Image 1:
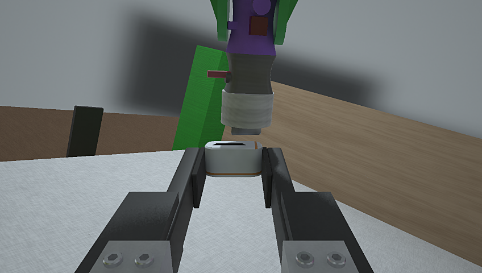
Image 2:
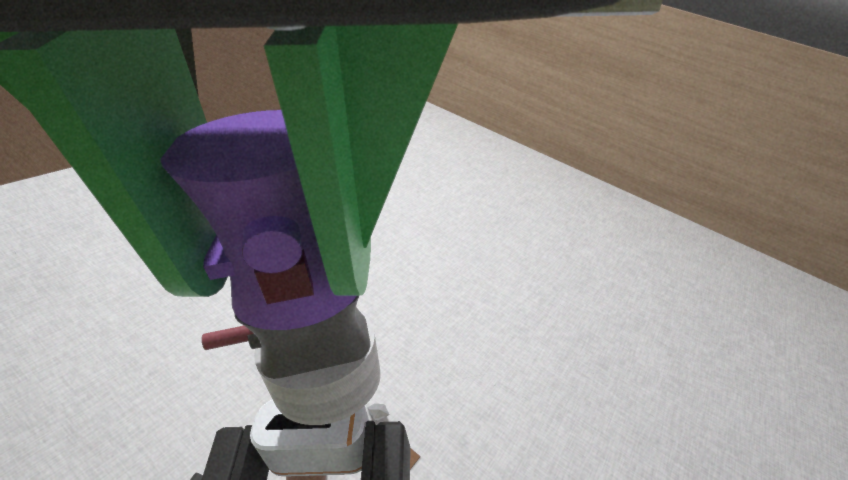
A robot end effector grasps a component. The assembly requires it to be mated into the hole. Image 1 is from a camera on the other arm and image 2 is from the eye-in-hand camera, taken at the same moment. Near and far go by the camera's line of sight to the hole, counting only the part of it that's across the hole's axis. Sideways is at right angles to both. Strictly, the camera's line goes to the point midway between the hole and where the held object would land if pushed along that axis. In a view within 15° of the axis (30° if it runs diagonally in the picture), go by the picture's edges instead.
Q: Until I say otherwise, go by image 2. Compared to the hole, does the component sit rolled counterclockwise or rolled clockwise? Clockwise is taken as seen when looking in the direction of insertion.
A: Counterclockwise
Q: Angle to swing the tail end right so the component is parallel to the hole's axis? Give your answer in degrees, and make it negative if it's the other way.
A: -1.2
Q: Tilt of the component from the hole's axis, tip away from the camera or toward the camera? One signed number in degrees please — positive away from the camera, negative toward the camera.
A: 4.9
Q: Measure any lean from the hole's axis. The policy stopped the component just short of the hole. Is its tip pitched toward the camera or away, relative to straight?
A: Its tip is pitched away from the camera.
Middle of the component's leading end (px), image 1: (245, 133)
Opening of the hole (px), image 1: (229, 144)
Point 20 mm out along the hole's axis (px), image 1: (228, 107)
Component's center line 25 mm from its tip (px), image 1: (248, 88)
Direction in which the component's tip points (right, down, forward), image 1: [-0.06, 0.95, 0.30]
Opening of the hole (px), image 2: (299, 421)
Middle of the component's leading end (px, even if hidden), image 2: (331, 392)
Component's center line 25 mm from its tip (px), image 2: (314, 338)
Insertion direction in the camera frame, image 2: [0.08, 0.77, 0.63]
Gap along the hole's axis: 4.5 mm
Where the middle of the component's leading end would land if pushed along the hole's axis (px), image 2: (334, 401)
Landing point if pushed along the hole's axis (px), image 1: (245, 141)
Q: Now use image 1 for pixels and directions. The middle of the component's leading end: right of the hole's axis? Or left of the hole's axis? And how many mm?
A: Right, 8.9 mm
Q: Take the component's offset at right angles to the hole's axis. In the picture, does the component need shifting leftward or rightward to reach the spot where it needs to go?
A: It needs shifting leftward.
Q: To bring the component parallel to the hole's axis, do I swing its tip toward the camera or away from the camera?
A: Toward
